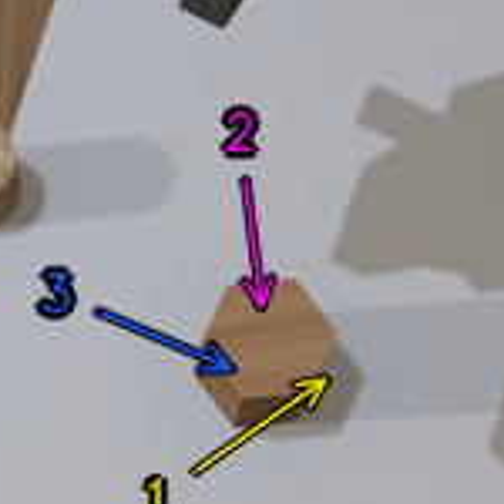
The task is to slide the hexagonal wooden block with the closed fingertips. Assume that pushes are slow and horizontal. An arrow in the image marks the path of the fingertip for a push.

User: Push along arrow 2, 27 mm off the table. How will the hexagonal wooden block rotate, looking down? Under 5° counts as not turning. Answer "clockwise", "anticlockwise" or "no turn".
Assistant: no turn
